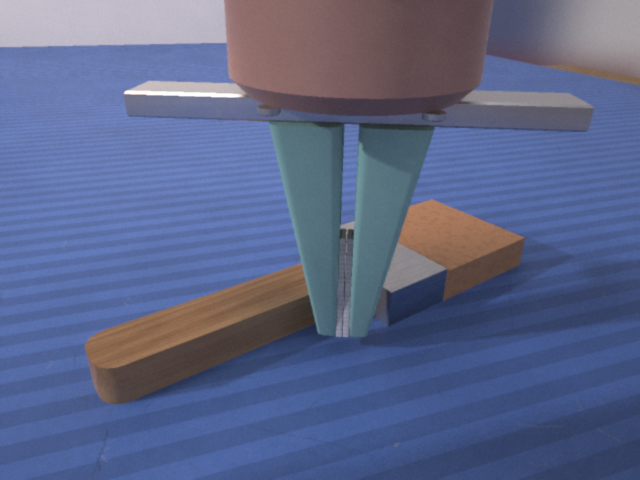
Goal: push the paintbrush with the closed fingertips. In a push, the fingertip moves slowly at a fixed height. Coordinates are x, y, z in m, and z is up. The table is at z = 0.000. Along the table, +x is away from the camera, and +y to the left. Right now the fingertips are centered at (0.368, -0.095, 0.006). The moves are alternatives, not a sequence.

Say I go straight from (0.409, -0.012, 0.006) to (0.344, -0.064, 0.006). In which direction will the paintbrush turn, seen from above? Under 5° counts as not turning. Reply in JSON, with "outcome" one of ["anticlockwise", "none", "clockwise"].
{"outcome": "anticlockwise"}

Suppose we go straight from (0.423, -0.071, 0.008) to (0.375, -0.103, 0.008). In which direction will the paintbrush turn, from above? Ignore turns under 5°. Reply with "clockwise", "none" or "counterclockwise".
counterclockwise

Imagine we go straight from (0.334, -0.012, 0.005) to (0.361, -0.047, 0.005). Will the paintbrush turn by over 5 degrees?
No.
